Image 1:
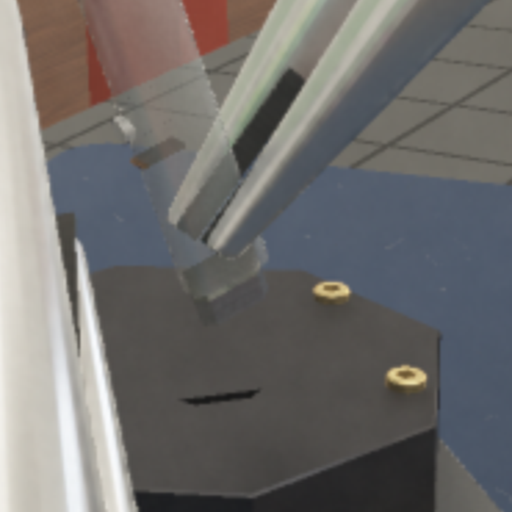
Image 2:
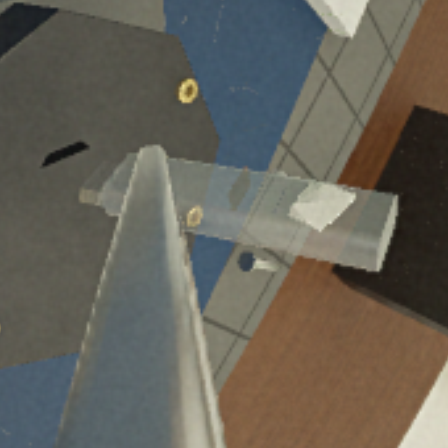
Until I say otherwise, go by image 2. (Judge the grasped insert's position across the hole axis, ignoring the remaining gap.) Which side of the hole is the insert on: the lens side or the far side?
the lens side
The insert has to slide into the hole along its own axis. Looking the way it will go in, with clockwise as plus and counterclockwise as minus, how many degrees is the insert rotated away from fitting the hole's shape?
-14°
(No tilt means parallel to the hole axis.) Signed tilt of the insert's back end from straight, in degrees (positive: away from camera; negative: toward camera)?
+11°
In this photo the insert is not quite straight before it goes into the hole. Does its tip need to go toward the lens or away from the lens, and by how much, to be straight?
Away from the lens, 11°
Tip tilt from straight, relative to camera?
11° toward the camera.
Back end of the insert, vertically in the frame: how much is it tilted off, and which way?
13°, up
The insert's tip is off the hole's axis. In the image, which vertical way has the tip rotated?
Down
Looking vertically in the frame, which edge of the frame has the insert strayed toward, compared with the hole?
The bottom edge
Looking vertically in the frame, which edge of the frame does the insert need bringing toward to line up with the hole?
The top edge
